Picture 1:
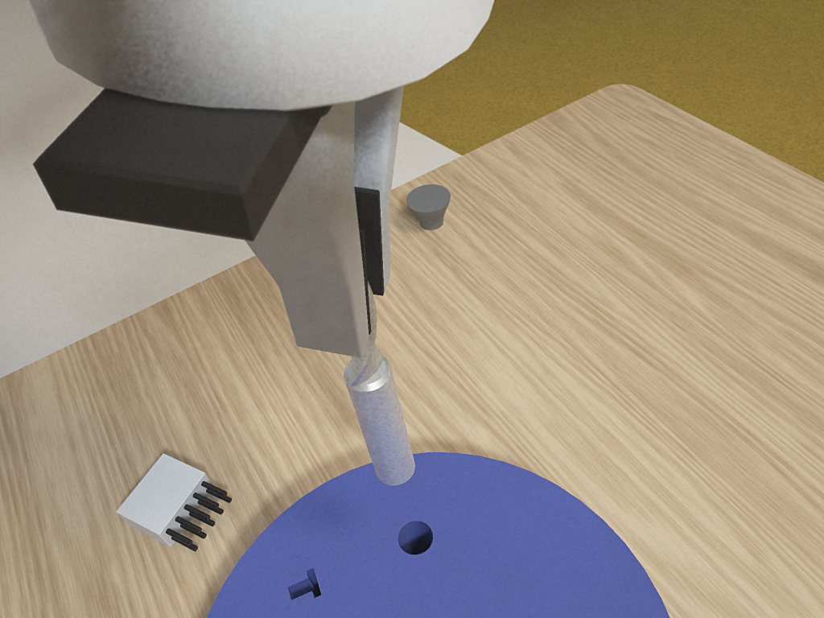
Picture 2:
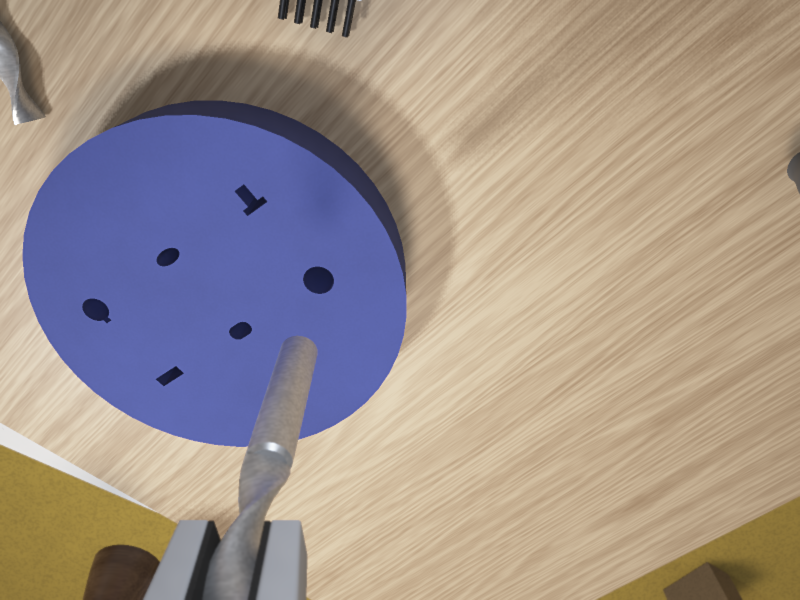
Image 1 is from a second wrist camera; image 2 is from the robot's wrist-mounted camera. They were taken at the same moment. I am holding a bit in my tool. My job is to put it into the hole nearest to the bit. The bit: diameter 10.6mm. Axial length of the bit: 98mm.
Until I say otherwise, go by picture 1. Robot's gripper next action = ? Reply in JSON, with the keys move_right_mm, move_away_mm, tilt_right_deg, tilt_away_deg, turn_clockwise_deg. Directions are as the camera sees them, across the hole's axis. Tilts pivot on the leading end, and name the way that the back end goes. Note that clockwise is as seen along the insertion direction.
{"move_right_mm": 0.0, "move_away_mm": 0.0, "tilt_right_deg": 0, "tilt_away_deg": 0, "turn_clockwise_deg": 0}
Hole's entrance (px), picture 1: (415, 537)
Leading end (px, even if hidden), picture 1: (395, 469)
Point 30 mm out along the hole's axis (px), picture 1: (402, 492)
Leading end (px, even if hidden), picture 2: (299, 349)
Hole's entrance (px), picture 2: (318, 280)
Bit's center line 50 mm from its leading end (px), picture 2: (262, 484)
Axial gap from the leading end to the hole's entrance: 43.0 mm
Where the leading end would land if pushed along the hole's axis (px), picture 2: (318, 280)
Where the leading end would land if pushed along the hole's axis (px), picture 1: (415, 537)
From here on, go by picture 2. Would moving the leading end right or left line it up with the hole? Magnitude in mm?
0.0 mm
